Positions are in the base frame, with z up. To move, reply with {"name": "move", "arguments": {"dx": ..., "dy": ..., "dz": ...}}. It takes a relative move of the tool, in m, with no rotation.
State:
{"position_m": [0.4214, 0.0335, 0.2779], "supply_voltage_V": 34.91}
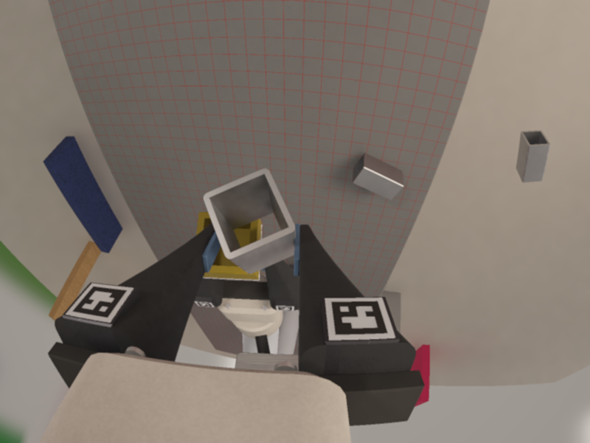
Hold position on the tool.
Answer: {"name": "move", "arguments": {"dx": 0.0000, "dy": 0.0000, "dz": 0.0000}}

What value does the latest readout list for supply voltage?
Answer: 34.91 V
